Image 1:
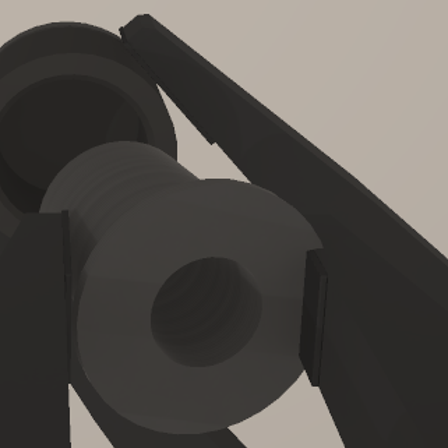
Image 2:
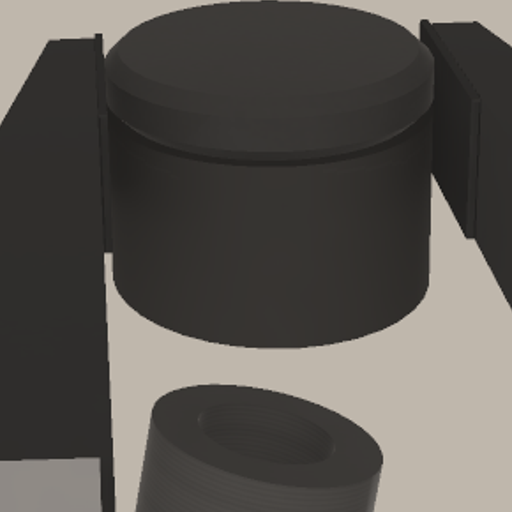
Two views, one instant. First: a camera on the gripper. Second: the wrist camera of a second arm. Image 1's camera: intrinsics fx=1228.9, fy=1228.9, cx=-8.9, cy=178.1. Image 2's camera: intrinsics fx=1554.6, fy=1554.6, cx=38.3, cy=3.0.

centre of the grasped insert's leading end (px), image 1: (117, 220)
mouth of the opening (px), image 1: (70, 157)
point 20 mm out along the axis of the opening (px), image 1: (77, 203)
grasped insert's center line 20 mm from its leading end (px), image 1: (169, 274)
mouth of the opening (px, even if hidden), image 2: (268, 269)
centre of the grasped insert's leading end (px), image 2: (266, 432)
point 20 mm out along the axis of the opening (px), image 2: (270, 442)
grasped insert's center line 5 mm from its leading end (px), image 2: (258, 479)
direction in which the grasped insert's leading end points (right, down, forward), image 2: [0.14, -0.98, -0.15]
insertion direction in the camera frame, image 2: [-0.05, -0.95, -0.29]
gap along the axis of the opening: 14.0 mm
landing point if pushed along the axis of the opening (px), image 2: (264, 305)
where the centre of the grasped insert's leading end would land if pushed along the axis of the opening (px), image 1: (110, 187)

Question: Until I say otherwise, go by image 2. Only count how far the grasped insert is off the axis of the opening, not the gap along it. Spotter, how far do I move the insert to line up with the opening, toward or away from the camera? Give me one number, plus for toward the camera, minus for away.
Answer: -7.6 mm

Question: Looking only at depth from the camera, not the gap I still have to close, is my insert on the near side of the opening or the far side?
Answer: It's on the near side.

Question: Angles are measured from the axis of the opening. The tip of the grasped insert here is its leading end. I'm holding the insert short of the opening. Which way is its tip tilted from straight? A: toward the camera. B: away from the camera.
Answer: B

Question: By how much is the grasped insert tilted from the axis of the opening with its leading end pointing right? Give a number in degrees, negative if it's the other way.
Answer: 10

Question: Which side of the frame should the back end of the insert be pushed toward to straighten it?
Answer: Right
